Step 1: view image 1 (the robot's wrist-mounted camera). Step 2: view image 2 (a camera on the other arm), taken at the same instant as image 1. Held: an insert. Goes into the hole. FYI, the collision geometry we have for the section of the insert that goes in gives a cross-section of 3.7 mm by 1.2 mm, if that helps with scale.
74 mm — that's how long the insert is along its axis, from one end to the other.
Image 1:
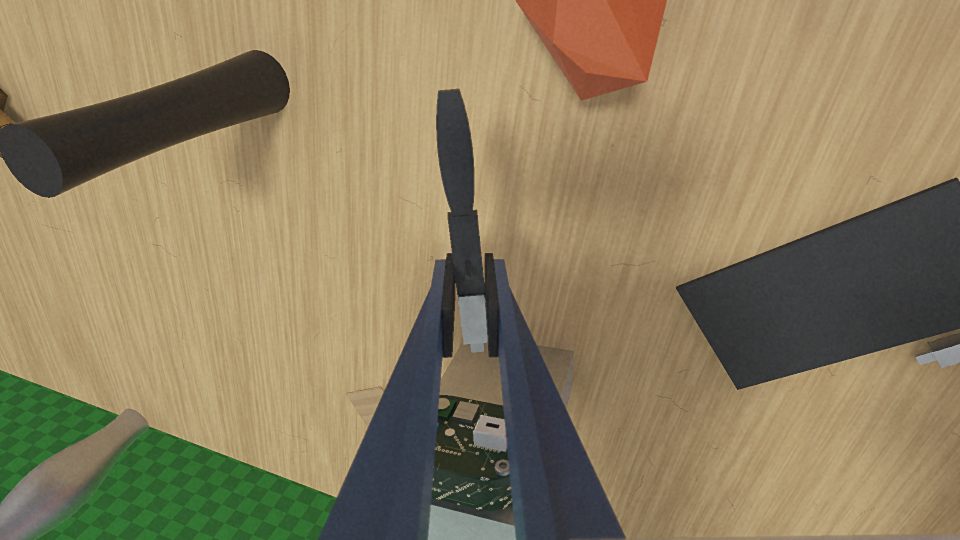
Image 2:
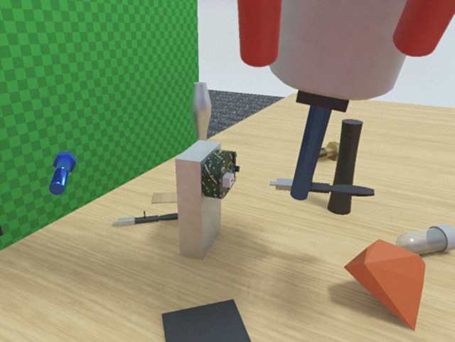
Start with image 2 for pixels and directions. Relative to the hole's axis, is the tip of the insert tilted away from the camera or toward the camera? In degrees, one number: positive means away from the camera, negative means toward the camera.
-1
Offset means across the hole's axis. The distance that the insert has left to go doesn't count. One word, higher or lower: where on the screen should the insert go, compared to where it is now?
lower
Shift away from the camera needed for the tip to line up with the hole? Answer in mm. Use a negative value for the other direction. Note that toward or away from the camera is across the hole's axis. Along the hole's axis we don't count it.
-3
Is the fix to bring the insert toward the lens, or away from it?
Toward the lens, 3 mm.
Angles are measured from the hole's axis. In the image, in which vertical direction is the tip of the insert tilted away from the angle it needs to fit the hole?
Down
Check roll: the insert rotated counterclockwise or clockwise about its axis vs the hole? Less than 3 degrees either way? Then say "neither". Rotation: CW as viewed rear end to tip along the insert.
counterclockwise
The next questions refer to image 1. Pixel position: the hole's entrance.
(492, 425)
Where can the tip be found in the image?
(477, 350)
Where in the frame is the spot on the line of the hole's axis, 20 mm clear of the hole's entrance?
(490, 375)
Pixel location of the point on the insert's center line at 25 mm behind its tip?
(469, 277)
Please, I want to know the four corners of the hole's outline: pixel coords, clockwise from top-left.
(487, 422), (499, 425), (498, 428), (485, 425)
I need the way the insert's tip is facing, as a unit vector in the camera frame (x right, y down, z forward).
[0.09, 0.86, 0.51]
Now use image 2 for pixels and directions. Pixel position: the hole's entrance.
(232, 180)
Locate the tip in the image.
(269, 183)
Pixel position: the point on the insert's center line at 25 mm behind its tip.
(303, 186)
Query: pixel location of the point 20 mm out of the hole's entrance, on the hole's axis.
(257, 184)
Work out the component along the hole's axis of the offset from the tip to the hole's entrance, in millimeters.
29 mm
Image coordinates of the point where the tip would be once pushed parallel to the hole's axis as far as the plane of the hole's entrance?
(233, 178)
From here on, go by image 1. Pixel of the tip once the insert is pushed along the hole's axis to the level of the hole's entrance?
(481, 424)
